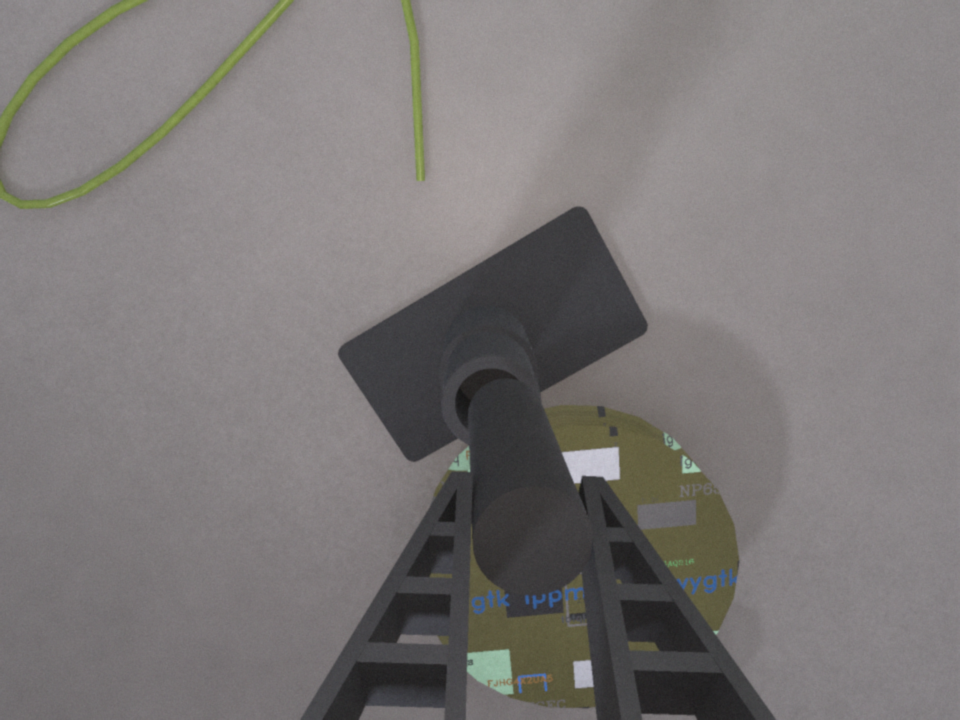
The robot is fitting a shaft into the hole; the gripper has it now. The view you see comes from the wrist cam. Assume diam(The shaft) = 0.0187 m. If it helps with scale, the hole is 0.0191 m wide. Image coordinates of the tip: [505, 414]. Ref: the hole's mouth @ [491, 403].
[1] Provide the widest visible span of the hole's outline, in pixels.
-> 73 px
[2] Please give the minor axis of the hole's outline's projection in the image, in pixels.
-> 69 px
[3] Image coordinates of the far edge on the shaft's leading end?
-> [509, 449]
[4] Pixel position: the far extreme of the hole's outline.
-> [495, 437]
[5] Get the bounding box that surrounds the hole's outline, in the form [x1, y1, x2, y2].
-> [455, 368, 527, 437]
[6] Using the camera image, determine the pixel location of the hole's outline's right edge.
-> [527, 399]
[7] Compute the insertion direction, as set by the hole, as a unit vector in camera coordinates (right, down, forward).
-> [-0.01, -0.25, 0.97]
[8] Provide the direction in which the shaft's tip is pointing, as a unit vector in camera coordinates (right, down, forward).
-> [-0.03, -0.24, 0.97]
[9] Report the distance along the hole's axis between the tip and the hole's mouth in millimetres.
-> 8.1 mm
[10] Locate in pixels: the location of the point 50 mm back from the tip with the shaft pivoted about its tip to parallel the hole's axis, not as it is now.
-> [520, 511]
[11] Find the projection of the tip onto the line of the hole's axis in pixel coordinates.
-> [492, 413]
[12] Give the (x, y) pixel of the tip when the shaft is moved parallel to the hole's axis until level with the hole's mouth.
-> [504, 404]
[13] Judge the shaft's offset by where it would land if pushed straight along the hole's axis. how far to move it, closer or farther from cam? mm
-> closer, 0.7 mm
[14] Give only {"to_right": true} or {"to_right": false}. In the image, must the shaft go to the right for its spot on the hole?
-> {"to_right": false}
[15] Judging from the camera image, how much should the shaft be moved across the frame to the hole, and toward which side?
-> 3.3 mm toward the left
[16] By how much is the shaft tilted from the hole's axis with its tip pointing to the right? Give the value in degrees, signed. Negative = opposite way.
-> -1
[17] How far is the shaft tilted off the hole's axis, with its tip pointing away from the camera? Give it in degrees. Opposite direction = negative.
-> 0
